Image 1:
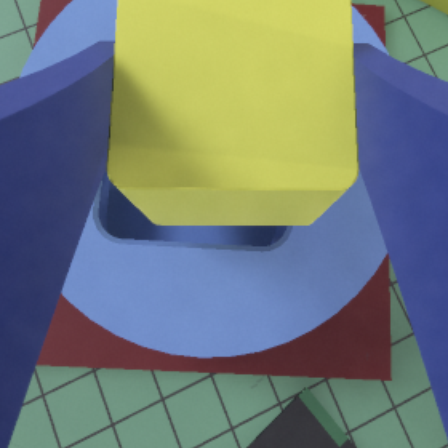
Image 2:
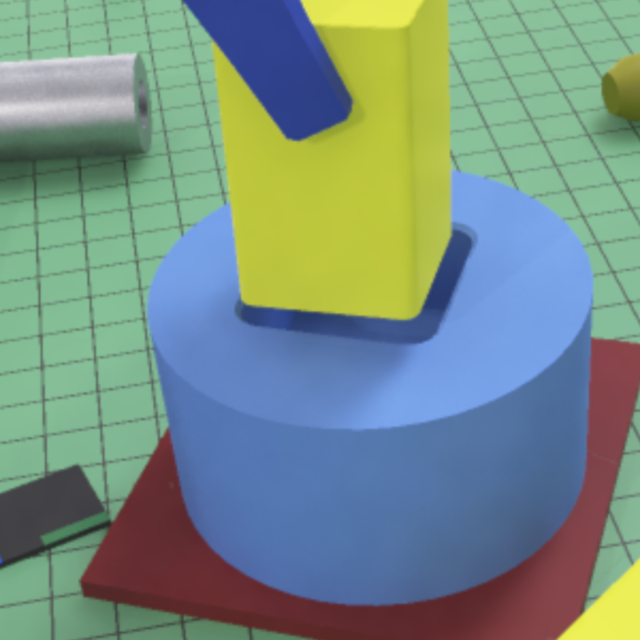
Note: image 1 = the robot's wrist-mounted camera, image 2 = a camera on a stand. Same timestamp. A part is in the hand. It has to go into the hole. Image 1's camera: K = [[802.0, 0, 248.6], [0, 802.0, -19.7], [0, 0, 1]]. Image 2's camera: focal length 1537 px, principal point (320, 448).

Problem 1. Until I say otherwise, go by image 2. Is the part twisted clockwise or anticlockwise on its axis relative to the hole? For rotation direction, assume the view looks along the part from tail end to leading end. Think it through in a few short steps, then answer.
Across its leading end, its midline runs from (264, 258) to (436, 273)
Matched to the hole, that would run from (265, 256) to (435, 275)
So it's rolled about 2° anticlockwise
Final answer: Anticlockwise
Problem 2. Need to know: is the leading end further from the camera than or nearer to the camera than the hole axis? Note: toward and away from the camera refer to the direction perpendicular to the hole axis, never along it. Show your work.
Leading end at (349, 265), hole at (358, 272)
Gap along the axis ≈ 7.5 mm
Pushed straight in, it lands at (351, 292)
Its miss has a component of 19.8 px nearer to the camera
Scale that way ≈ 2.58 px/mm
Offset = 19.8 / 2.58 = 7.7 mm
Final answer: Nearer
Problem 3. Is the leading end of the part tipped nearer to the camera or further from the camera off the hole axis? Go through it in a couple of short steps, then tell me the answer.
Leading end at (349, 265)
50 mm back along its center line: (335, 52)
If it were straight, that would be at (331, 60)
The difference has a component of 8.1 px further from the camera
At about 2.36 px/mm, that's 8.1 / 2.36 = 3.4 mm
Its tail end leans asin(3.4 / 50) = 4° that way, so its leading end points nearer to the camera
Final answer: Nearer
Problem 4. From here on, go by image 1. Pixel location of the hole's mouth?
(198, 145)
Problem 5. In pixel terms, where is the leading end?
(233, 139)
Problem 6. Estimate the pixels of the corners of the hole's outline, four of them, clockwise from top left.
(116, 50), (292, 62), (287, 247), (95, 237)
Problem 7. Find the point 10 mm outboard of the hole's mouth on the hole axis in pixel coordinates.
(200, 137)
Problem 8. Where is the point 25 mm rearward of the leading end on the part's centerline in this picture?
(233, 116)
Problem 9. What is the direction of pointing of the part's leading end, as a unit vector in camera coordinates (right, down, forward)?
[-0.02, 0.37, 0.93]
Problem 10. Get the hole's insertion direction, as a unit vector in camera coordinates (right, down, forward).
[-0.09, 0.37, 0.93]
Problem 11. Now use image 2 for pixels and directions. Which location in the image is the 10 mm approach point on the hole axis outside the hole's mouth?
(355, 235)
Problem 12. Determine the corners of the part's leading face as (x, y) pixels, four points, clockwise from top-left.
(288, 215), (454, 228), (416, 322), (237, 305)
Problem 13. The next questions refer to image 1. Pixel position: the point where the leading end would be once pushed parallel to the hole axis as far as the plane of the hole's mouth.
(231, 144)
